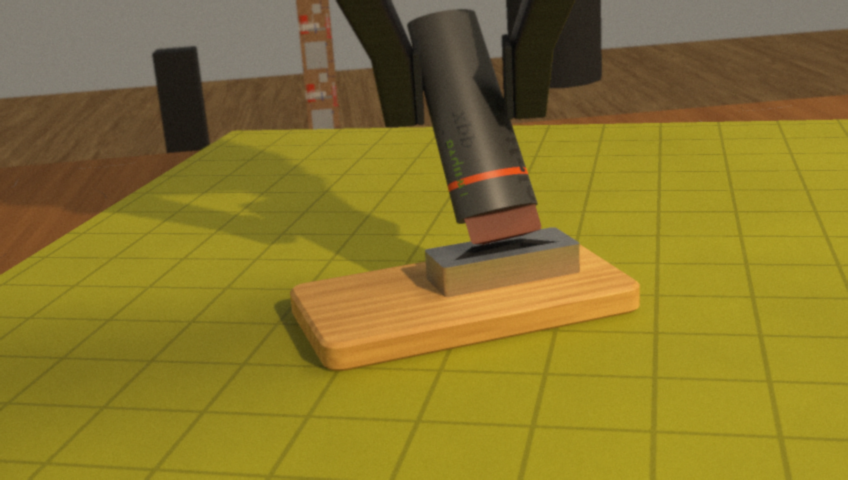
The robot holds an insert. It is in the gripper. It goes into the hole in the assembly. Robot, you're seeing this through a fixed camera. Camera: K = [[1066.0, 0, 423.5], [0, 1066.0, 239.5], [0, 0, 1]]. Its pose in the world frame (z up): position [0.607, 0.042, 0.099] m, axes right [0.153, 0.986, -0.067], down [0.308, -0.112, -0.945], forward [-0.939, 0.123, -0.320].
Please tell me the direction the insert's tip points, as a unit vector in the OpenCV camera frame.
[0.26, 0.95, -0.17]
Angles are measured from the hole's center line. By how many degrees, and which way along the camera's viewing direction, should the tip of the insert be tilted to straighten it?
28° away from the camera
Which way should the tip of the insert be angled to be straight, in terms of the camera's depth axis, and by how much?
Away from the camera, 28°
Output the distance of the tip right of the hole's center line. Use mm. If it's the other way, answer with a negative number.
0.8
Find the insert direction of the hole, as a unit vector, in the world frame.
[0.00, 0.00, -1.00]
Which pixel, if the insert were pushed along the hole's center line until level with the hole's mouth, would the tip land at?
[505, 249]
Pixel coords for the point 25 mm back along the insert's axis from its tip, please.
[476, 140]
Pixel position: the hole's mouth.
[501, 246]
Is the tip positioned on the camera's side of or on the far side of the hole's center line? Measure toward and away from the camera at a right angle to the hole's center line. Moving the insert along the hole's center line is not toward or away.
Camera's side
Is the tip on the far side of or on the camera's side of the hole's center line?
Camera's side
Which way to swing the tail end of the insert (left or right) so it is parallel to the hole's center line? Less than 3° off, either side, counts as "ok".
Right
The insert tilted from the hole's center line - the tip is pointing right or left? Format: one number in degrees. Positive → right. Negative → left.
13
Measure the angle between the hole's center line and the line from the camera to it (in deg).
71
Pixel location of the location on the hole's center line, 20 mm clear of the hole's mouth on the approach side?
[497, 165]
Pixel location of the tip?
[504, 238]
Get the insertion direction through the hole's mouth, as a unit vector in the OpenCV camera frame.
[0.07, 0.94, 0.32]
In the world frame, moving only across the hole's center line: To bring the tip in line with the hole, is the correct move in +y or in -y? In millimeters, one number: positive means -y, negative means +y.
0.4
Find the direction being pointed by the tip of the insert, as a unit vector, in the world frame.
[0.50, 0.13, -0.86]
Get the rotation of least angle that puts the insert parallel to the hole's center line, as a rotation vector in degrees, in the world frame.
[-8, 30, 0]
